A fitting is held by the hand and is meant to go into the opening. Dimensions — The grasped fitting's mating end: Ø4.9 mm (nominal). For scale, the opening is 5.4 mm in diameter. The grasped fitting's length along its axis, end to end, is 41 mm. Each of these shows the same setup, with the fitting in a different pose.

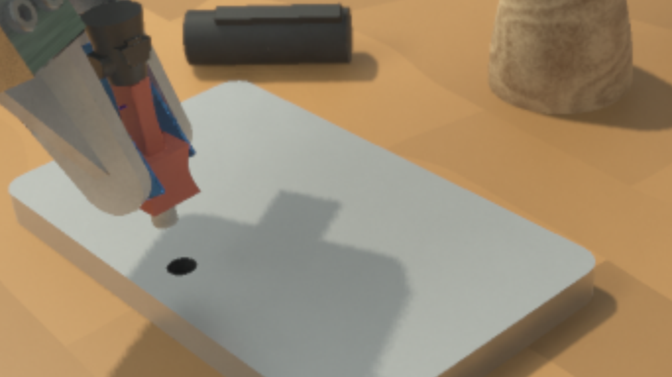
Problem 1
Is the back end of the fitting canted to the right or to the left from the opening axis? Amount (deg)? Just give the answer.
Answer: 3° left

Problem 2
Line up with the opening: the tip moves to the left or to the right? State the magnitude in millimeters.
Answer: 1.5 mm right

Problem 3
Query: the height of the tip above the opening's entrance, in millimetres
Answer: 10.8

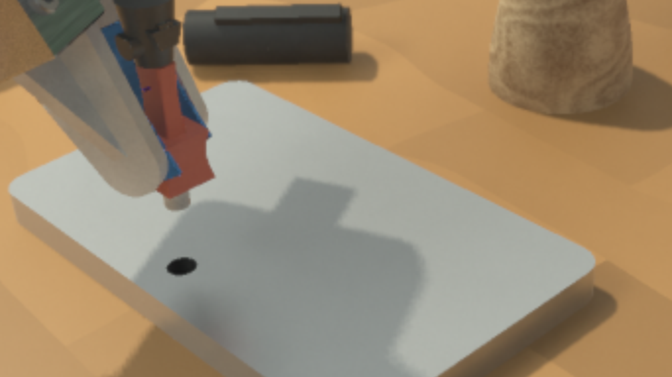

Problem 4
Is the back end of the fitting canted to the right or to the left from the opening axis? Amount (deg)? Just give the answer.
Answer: 1° right

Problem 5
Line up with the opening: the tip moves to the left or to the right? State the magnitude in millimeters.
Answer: 1.3 mm left

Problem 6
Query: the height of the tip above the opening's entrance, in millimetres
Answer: 11.5

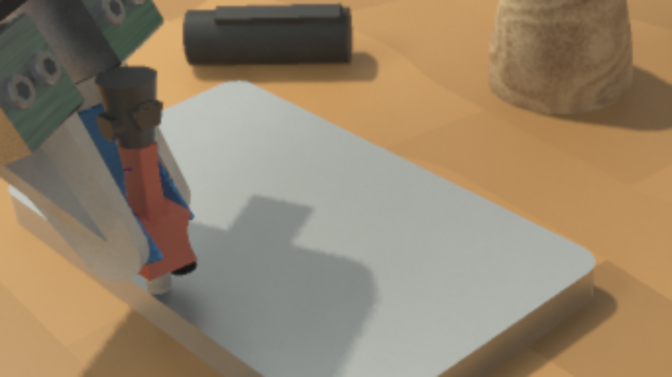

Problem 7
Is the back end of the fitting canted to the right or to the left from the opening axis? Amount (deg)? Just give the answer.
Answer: 2° right

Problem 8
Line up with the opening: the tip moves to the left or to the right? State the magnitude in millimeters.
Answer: 4.9 mm right

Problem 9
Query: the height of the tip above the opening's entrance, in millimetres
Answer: 1.0
